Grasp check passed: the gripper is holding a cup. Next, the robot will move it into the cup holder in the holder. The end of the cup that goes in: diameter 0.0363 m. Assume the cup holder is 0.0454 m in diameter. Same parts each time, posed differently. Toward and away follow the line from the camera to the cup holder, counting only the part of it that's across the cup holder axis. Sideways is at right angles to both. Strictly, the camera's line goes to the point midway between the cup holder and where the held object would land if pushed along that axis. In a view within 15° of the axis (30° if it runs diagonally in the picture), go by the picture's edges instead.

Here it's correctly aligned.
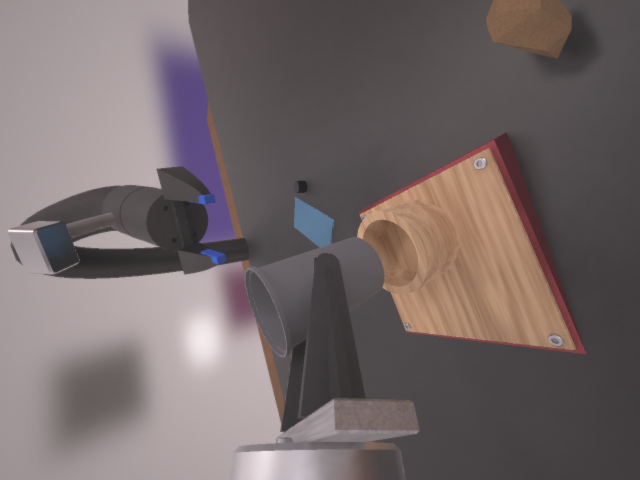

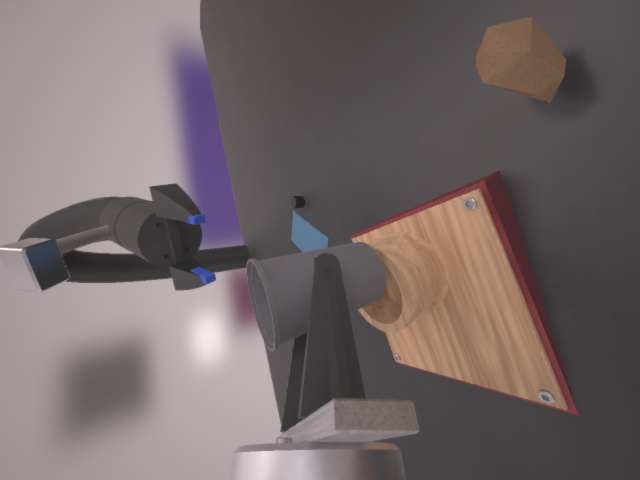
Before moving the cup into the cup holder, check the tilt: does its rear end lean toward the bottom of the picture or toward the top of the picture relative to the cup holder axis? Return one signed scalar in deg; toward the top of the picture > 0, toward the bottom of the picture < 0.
5
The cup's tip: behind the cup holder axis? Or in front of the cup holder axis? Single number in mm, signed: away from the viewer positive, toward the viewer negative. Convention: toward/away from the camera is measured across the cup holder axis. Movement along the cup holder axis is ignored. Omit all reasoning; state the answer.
-8.7
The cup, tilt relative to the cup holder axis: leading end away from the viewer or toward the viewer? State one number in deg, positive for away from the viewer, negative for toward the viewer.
-2
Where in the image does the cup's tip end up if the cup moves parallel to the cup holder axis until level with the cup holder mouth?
(372,268)
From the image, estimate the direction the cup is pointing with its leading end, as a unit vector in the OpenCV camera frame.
[0.88, -0.19, 0.44]

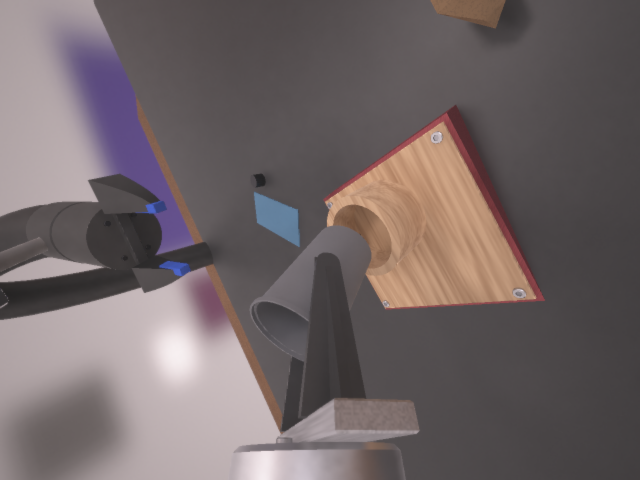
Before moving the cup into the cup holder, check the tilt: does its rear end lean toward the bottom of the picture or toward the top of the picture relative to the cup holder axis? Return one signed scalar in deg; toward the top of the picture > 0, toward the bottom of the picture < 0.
-15
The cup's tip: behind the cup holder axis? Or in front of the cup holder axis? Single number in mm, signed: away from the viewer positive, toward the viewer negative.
3.6
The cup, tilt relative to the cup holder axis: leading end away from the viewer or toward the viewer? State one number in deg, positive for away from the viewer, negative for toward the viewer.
6
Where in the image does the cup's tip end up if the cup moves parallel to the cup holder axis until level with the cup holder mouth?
(356,240)
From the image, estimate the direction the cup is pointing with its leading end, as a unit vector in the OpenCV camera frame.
[0.45, -0.58, 0.68]

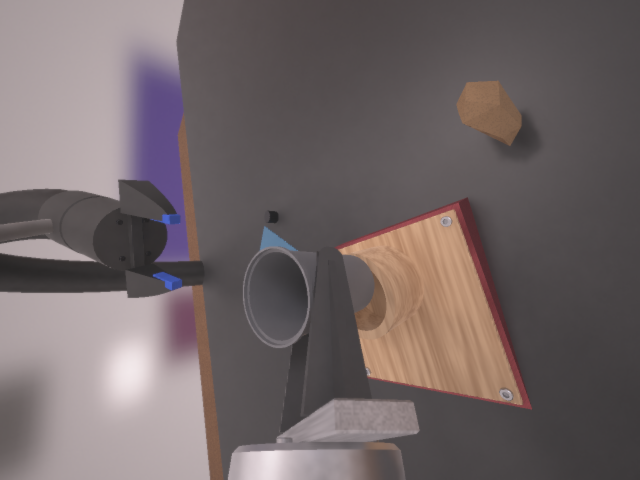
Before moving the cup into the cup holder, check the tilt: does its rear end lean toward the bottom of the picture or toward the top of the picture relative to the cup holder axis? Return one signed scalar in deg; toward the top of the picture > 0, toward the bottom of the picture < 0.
5
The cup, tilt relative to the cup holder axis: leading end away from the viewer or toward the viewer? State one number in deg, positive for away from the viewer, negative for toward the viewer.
13
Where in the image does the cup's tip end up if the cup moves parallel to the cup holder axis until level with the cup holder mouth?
(353,281)
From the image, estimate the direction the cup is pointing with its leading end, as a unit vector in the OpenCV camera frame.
[0.62, 0.04, 0.78]

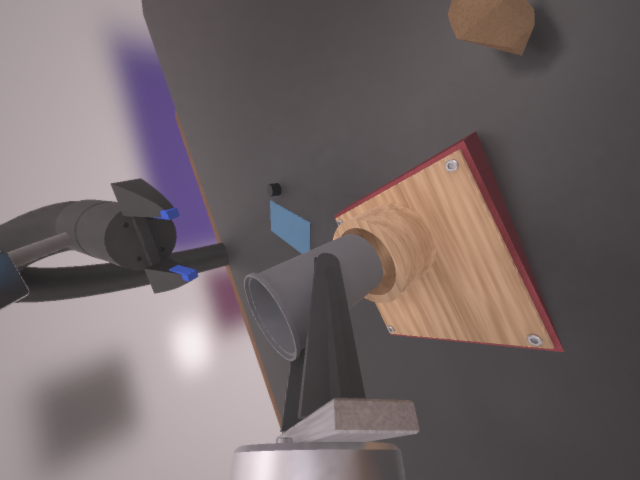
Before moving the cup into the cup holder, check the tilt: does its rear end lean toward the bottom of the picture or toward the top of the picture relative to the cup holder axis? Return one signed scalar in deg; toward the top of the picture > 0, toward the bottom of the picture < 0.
0
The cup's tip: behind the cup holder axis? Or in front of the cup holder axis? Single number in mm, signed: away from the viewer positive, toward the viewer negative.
-1.8
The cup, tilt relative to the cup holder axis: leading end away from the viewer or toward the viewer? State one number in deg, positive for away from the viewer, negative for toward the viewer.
0
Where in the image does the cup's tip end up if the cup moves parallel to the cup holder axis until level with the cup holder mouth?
(363,258)
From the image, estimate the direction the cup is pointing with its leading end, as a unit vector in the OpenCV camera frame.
[0.75, -0.36, 0.55]
